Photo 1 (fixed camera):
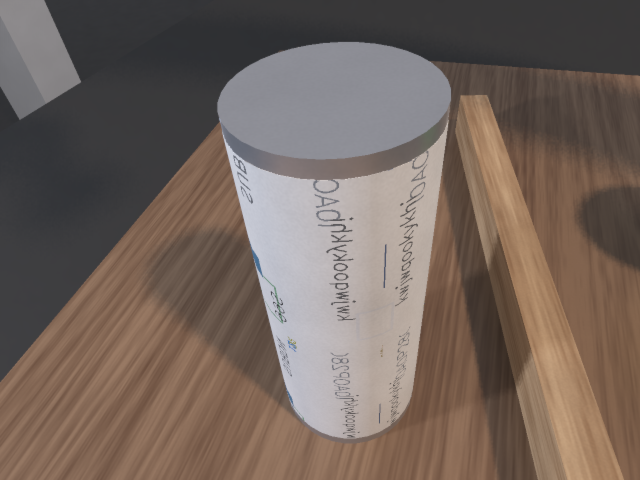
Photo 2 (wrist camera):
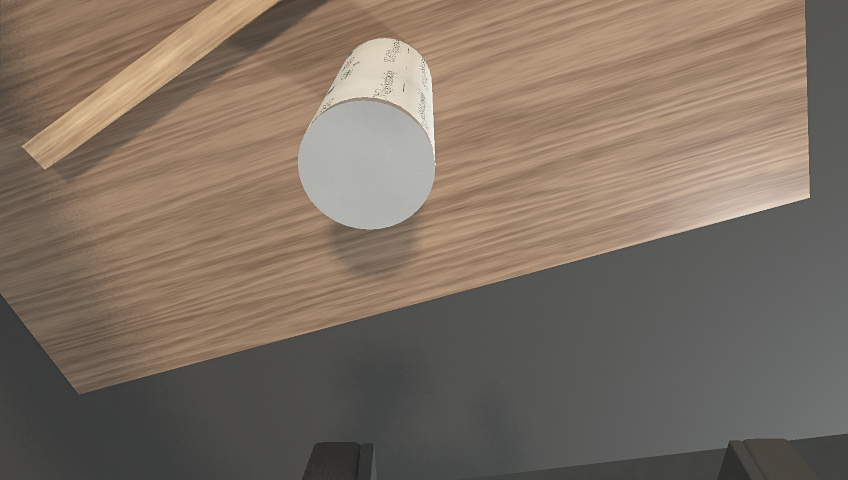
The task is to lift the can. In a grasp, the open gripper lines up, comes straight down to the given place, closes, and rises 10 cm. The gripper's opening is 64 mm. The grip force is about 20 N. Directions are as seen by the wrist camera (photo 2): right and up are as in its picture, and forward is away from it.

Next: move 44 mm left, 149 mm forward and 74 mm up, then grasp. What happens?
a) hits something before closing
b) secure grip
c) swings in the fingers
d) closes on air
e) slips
b

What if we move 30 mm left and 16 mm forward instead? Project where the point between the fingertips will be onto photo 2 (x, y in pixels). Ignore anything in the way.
[391, 448]

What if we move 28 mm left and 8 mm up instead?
[398, 435]

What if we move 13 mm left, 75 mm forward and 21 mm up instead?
[454, 316]

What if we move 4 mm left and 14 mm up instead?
[522, 404]

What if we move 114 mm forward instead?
[485, 359]
